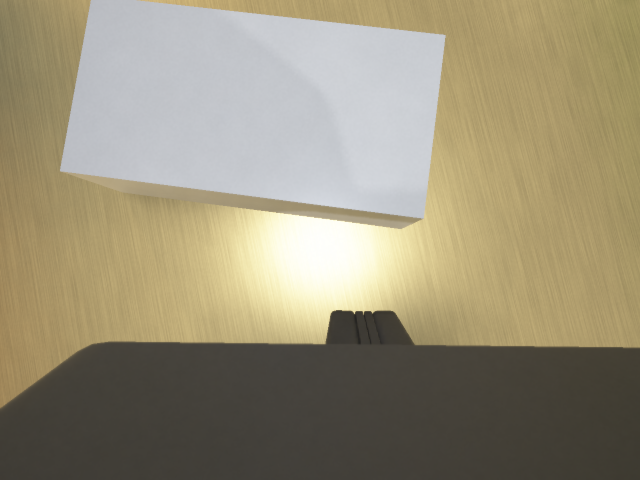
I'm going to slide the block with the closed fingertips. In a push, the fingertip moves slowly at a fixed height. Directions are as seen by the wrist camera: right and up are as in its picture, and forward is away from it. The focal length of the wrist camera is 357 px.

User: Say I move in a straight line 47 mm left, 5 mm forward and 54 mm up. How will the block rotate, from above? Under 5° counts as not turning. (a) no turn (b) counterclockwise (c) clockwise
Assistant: c

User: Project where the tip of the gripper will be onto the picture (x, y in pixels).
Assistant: (215, 157)
